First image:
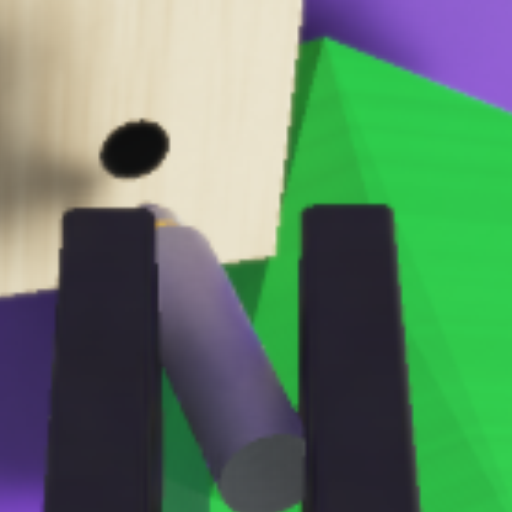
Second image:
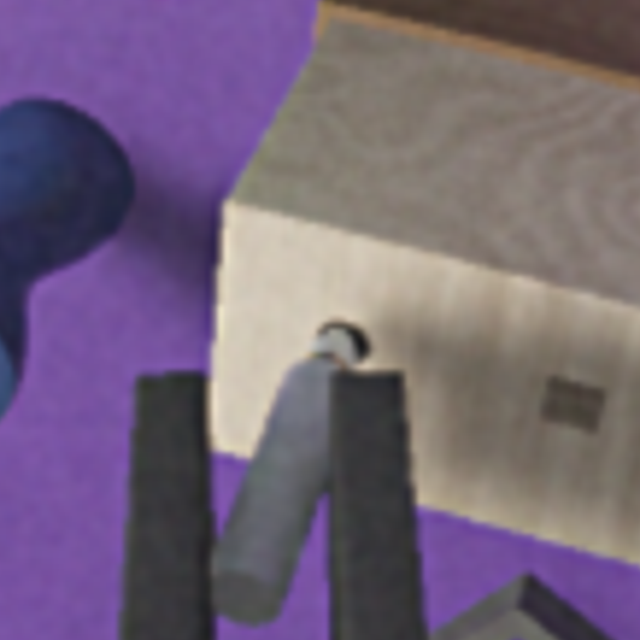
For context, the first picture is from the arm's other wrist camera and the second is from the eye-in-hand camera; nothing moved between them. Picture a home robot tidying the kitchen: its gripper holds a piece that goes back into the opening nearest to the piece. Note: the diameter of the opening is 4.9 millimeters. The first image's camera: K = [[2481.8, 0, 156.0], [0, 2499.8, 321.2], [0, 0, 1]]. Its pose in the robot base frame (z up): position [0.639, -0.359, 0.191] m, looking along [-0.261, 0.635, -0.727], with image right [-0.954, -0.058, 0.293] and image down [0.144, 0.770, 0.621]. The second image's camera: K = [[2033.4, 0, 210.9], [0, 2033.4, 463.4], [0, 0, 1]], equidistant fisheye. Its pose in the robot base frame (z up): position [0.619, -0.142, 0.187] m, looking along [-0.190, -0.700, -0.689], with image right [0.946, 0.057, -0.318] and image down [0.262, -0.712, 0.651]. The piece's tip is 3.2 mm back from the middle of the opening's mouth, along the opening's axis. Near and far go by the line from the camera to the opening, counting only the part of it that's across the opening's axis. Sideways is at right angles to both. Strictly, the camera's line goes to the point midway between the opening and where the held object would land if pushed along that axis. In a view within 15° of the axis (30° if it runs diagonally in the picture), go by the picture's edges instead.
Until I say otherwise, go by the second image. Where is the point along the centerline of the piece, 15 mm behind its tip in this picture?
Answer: (291, 462)
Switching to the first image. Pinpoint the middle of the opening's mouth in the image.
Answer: (134, 150)
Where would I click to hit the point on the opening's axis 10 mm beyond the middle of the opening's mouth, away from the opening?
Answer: (177, 235)
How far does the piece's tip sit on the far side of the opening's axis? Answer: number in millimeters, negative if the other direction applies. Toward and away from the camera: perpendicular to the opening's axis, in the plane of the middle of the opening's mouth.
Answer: 3.0
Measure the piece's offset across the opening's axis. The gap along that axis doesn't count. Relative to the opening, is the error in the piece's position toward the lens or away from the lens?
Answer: Away from the lens
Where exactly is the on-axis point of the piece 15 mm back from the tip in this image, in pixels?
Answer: (203, 338)
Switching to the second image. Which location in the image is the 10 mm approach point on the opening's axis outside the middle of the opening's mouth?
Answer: (311, 416)
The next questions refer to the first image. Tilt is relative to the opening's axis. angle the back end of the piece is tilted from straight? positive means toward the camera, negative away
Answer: +4°
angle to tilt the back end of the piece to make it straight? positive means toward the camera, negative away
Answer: -4°
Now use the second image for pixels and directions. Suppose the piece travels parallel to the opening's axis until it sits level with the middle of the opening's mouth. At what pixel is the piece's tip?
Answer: (348, 314)
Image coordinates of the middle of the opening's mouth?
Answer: (343, 343)
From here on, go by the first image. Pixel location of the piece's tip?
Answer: (144, 214)
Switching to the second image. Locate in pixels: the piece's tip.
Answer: (338, 337)
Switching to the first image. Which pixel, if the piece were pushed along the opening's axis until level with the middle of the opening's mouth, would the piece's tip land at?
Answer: (131, 188)
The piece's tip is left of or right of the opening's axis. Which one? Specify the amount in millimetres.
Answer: 1.4 mm left
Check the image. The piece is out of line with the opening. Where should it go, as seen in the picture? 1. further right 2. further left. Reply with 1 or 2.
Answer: 1
